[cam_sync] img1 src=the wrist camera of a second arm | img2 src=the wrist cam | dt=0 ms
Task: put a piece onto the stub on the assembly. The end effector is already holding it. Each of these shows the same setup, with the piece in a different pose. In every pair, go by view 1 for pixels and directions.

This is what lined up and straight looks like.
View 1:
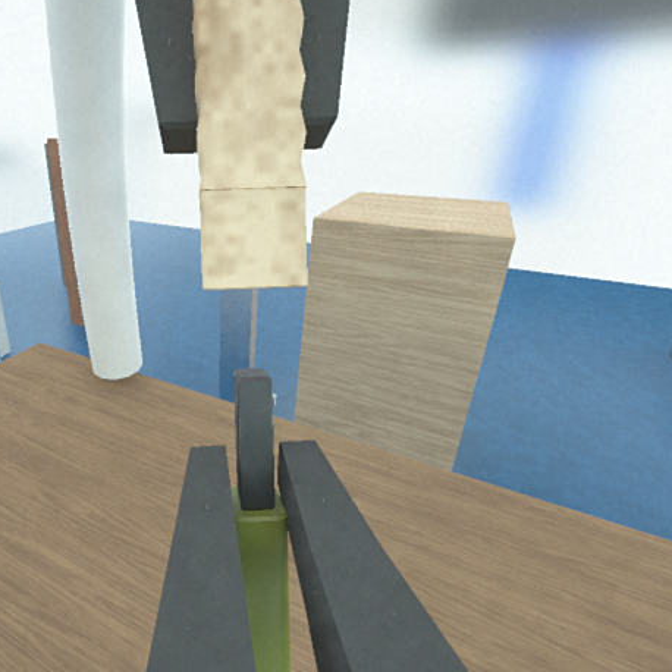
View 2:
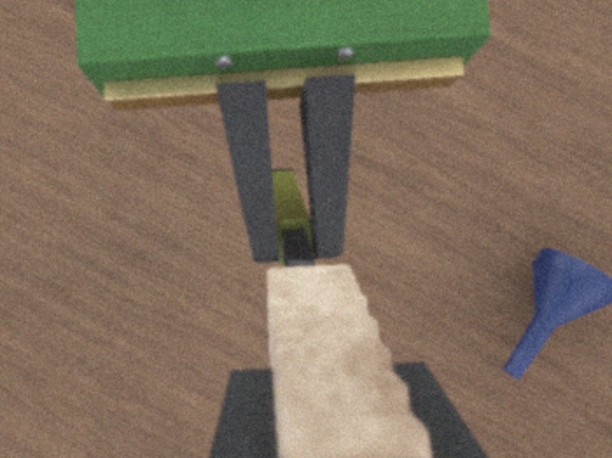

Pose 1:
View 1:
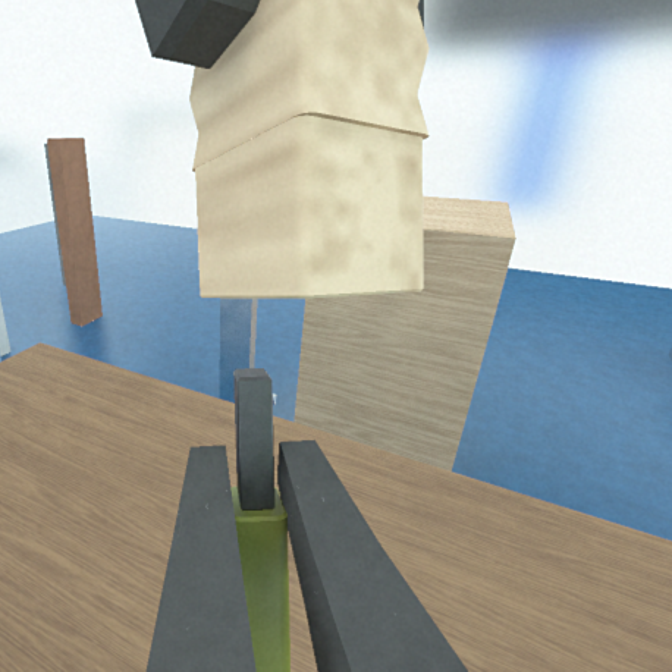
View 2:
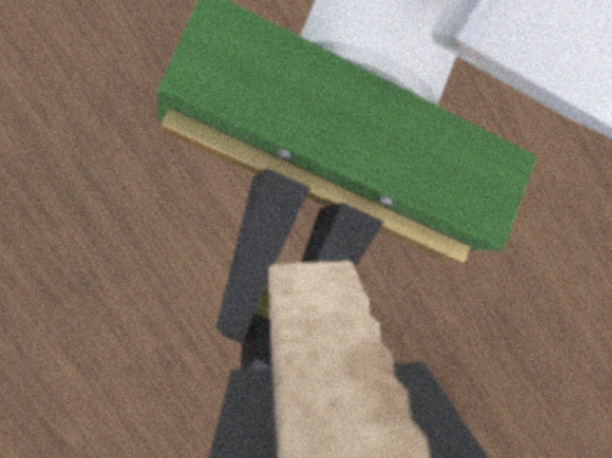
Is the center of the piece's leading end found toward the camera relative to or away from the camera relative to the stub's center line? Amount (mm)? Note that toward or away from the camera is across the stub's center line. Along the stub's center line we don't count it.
toward, 32.6 mm

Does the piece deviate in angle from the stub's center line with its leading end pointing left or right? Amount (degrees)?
0°

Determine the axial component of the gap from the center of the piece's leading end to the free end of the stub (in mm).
16.3 mm

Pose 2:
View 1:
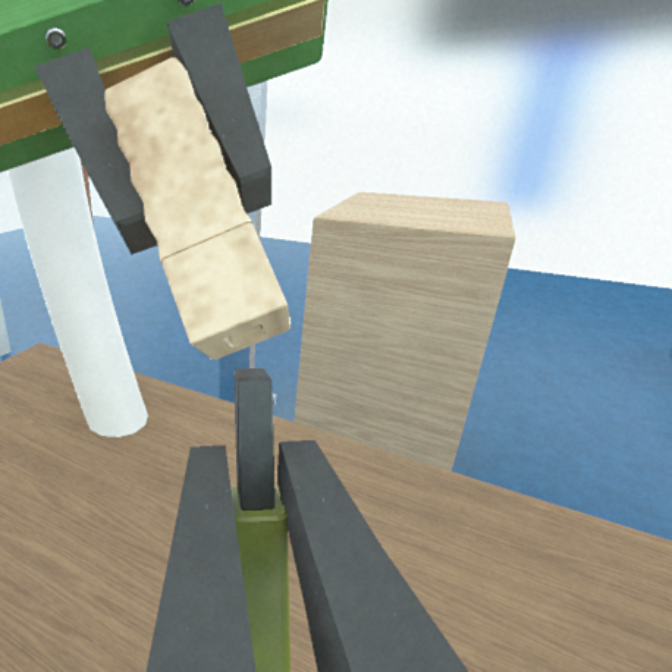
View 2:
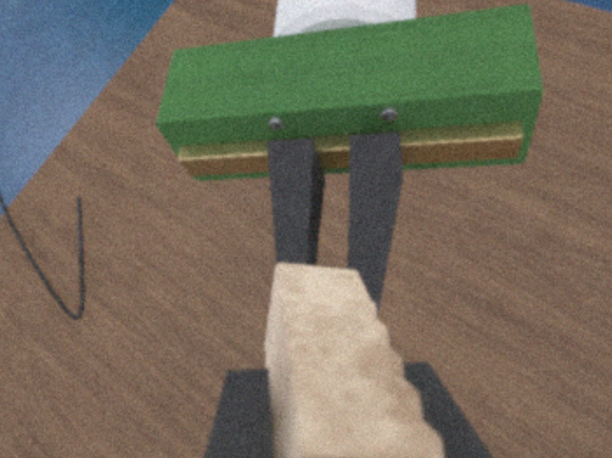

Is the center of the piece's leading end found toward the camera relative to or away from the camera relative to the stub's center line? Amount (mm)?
toward, 1.3 mm

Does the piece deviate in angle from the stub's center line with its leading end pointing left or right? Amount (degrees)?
right, 20°

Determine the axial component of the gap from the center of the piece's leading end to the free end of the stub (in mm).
7.5 mm

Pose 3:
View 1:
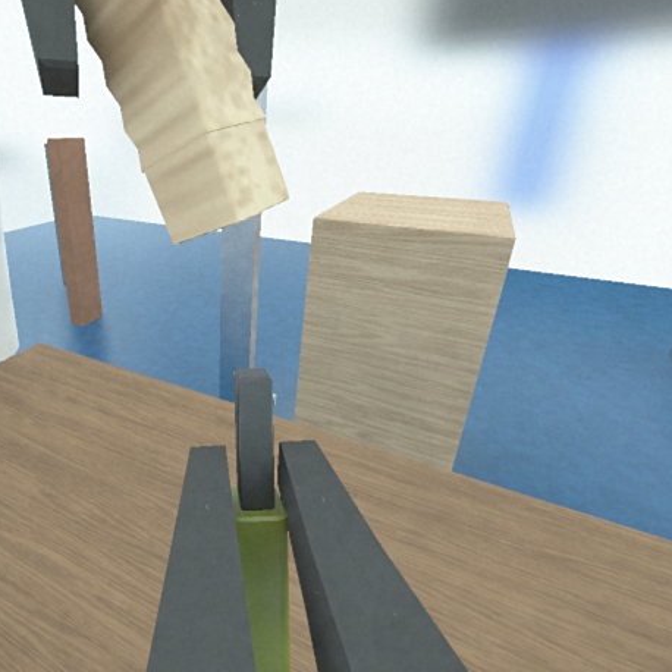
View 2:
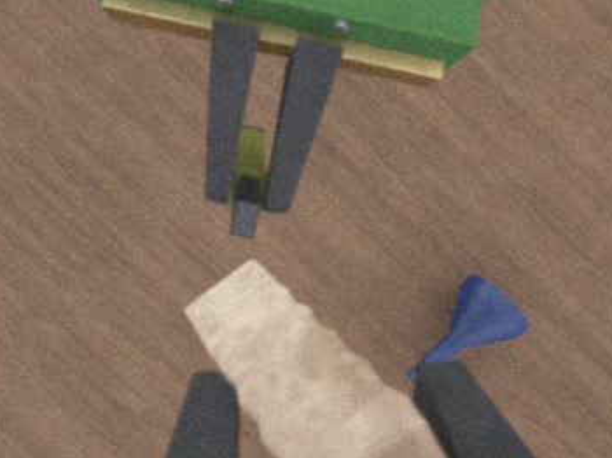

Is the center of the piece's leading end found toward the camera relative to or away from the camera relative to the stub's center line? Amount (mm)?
away, 11.0 mm

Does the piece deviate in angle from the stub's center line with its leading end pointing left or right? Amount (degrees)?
right, 19°

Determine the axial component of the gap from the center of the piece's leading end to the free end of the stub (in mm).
31.5 mm
